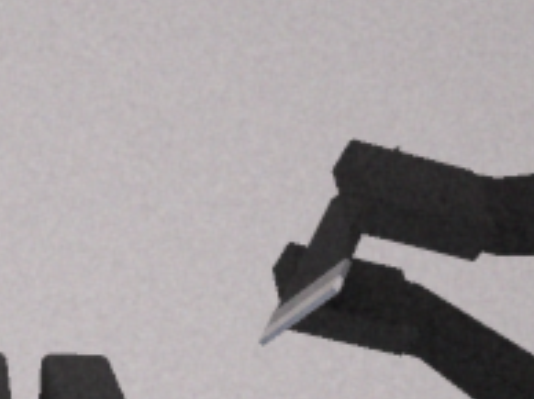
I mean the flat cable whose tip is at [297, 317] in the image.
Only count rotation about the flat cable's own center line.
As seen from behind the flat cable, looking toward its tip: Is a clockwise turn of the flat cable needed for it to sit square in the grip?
Yes
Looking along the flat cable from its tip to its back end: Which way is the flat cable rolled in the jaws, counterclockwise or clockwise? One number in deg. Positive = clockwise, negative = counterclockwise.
19.0
